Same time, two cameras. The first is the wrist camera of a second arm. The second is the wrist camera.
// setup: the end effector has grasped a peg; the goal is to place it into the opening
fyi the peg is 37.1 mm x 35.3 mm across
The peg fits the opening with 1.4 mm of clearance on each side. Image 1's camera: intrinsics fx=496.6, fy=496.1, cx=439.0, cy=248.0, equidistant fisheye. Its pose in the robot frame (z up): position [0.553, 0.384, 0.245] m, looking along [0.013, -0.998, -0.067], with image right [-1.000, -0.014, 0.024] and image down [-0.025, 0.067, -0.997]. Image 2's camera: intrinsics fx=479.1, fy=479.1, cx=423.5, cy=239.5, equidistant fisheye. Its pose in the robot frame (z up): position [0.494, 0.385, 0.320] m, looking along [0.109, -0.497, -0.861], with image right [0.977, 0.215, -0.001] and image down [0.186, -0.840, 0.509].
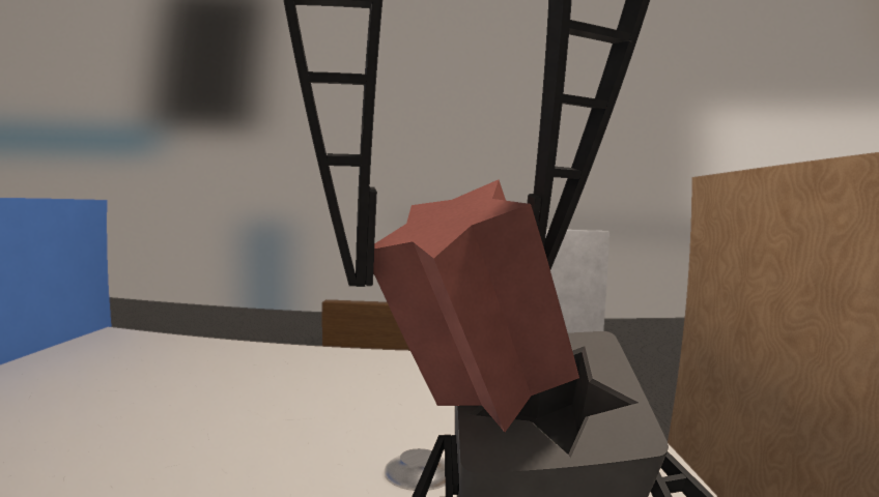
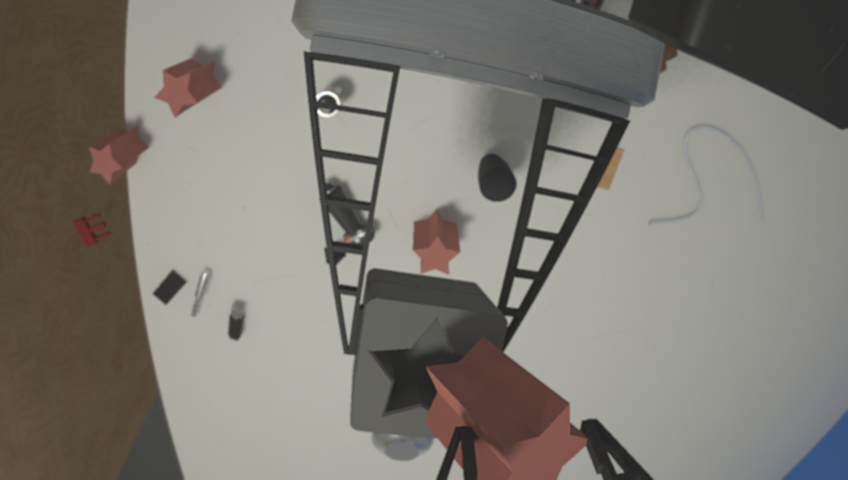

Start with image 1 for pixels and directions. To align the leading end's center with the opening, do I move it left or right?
Right

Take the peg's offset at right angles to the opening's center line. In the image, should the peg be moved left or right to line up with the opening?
Right

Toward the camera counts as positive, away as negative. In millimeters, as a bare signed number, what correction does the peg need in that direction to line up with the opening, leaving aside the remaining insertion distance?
-4

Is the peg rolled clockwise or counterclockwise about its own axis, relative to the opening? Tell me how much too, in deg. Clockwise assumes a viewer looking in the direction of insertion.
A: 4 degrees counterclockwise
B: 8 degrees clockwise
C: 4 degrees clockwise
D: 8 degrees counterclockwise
B

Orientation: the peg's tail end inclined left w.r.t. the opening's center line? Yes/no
Yes
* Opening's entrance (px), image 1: [552, 391]
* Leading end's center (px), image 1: [507, 377]
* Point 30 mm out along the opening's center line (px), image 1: [565, 296]
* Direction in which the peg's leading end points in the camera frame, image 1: [0.34, 0.86, 0.38]
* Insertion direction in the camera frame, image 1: [0.02, 0.90, 0.43]
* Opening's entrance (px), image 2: [427, 376]
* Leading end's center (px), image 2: [464, 385]
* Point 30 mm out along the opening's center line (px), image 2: [439, 417]
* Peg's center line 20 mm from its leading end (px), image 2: [494, 414]
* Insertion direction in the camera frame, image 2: [-0.11, -0.17, 0.98]
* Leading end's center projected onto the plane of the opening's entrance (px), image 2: [461, 377]
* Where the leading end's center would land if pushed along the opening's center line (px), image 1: [505, 395]

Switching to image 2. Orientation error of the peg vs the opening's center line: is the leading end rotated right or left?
Left
